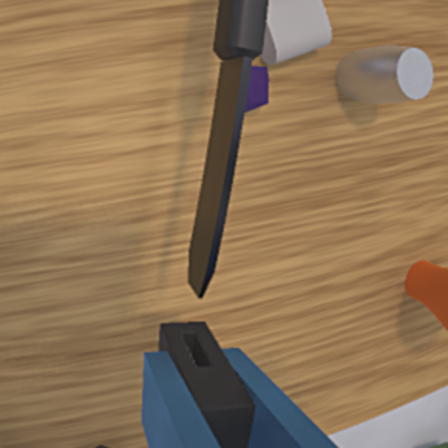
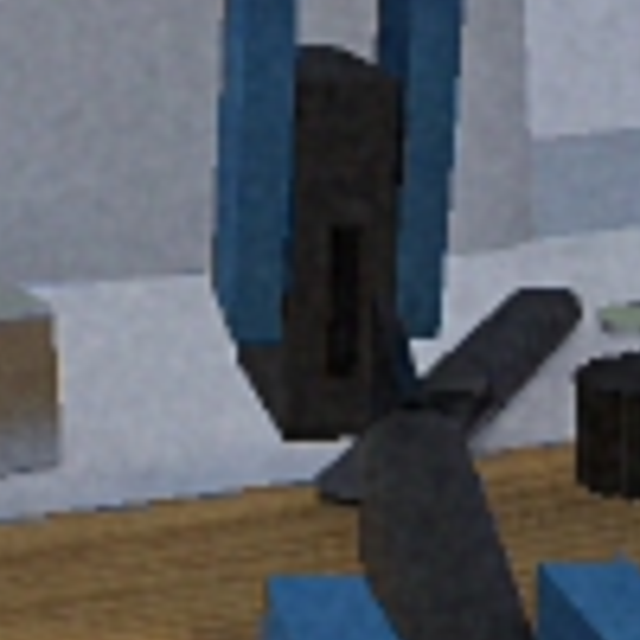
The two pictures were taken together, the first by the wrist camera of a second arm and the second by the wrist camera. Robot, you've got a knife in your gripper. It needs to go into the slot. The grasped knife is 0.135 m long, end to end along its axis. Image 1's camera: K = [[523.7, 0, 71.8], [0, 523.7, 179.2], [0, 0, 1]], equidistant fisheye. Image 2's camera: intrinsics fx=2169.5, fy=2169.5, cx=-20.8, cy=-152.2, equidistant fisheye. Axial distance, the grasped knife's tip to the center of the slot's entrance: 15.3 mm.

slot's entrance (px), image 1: [196, 347]
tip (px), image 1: [194, 290]
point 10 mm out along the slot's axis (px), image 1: [199, 312]
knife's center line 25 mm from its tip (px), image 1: [214, 193]
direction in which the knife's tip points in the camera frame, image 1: [-0.14, 0.98, 0.15]
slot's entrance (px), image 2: [344, 305]
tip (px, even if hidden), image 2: [376, 350]
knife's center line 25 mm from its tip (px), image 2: [389, 404]
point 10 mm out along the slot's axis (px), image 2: [359, 322]
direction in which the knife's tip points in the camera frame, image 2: [0.13, 0.00, 0.99]
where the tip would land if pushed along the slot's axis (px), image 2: [352, 323]
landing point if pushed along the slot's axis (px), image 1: [190, 344]
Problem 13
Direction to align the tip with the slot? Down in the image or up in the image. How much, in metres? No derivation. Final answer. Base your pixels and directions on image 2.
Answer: 0.002 m up
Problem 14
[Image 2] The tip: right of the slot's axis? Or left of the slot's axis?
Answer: right
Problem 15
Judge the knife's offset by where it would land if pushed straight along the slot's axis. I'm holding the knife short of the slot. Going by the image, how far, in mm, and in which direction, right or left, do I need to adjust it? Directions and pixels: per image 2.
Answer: 1 mm, left
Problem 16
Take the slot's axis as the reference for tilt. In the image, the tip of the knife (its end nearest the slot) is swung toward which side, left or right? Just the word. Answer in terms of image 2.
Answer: right
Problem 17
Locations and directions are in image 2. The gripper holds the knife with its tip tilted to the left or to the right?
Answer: The tip is tilted to the right.
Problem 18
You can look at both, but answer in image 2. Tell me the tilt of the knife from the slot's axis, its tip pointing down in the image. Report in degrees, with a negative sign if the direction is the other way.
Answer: 0
